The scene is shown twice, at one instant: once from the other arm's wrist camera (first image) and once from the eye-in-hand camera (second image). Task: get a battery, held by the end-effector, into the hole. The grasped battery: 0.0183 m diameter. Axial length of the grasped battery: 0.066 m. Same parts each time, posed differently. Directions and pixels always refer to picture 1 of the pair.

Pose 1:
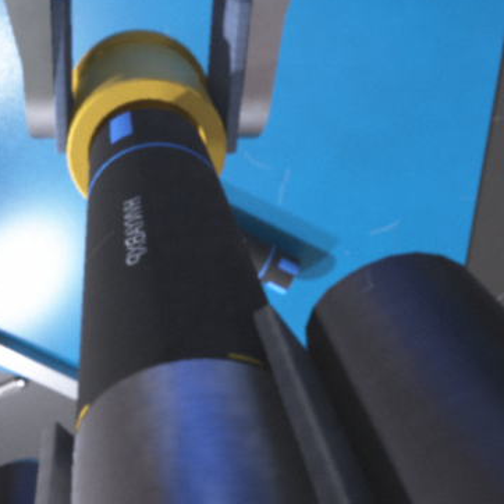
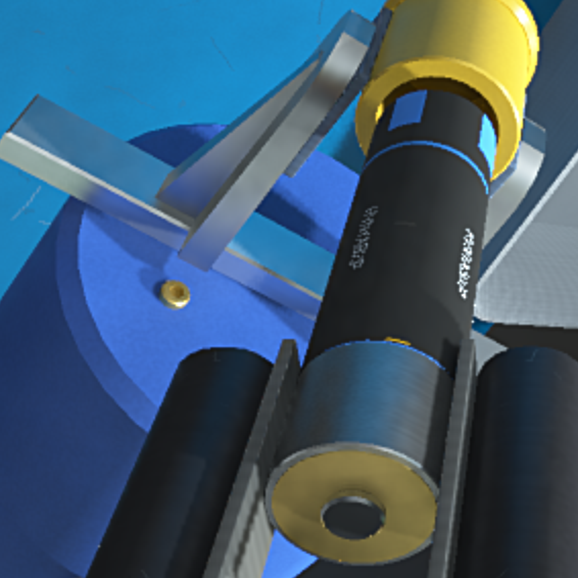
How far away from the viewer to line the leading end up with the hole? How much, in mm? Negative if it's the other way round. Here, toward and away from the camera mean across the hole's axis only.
0.0
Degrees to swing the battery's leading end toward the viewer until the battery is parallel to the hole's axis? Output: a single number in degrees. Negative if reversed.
0
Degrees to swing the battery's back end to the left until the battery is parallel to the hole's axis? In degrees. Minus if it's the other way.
0
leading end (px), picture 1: [148, 163]
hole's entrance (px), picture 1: [146, 155]

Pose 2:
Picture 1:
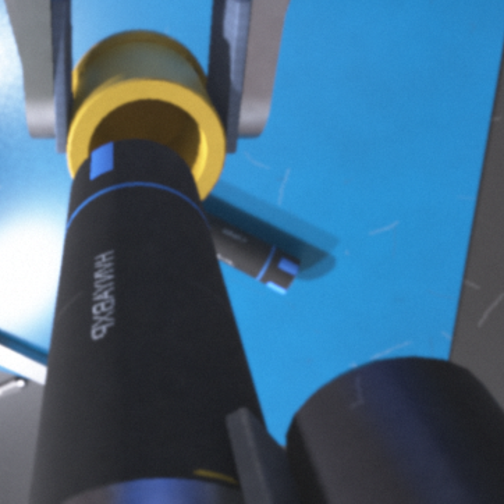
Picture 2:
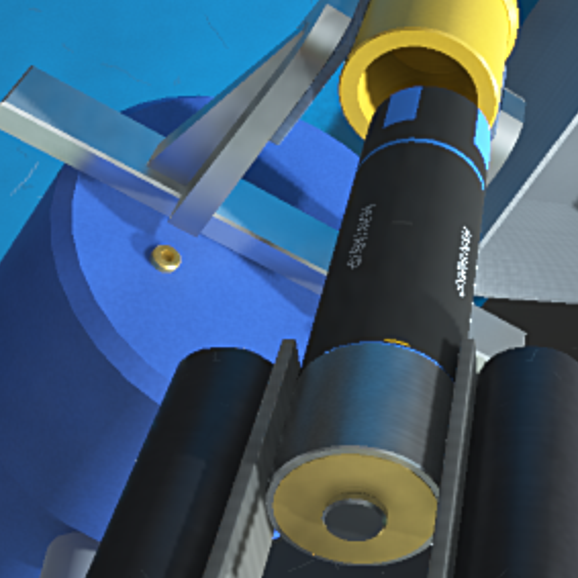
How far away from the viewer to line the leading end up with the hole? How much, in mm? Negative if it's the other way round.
-1.4
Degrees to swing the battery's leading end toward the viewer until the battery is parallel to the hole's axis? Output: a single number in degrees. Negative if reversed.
0
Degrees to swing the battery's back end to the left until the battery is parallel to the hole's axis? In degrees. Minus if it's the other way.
-1
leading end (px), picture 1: [133, 196]
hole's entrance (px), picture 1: [146, 155]

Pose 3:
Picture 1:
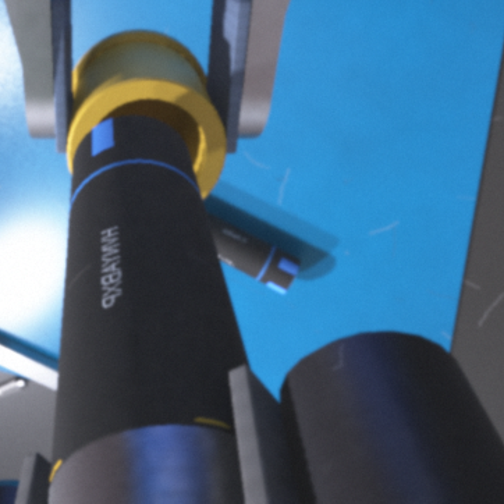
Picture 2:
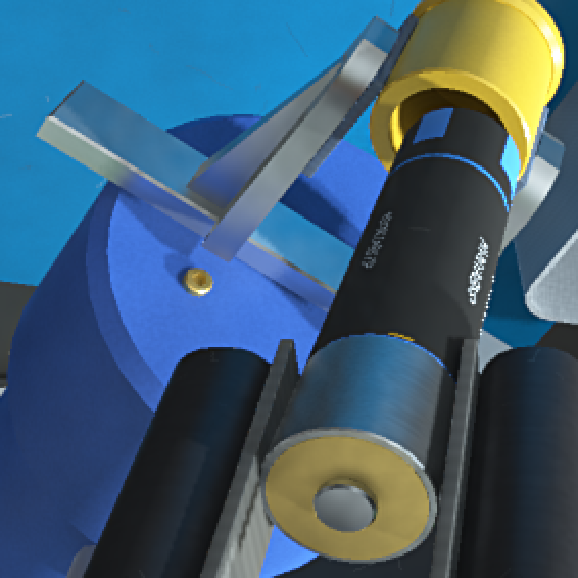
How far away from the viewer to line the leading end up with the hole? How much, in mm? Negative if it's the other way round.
-0.2
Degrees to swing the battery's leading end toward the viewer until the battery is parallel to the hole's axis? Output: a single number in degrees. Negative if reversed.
-5
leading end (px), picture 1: [131, 167]
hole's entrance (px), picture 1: [146, 155]
